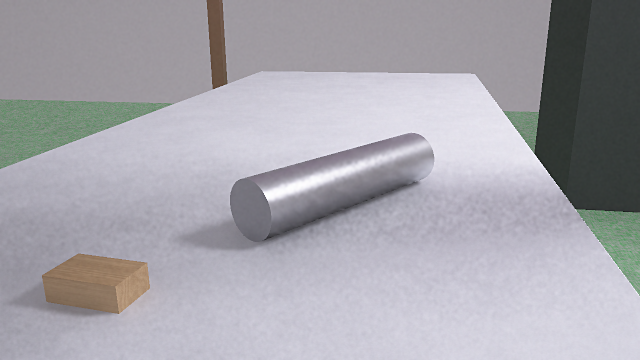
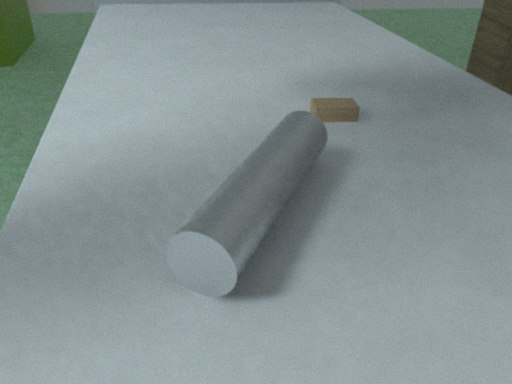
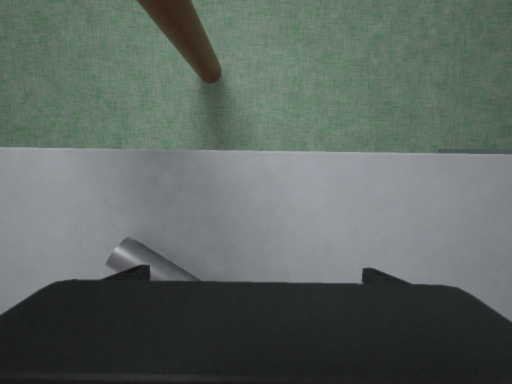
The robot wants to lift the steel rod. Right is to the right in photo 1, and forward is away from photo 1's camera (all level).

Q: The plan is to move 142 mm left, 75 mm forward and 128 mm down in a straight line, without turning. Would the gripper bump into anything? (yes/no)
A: no
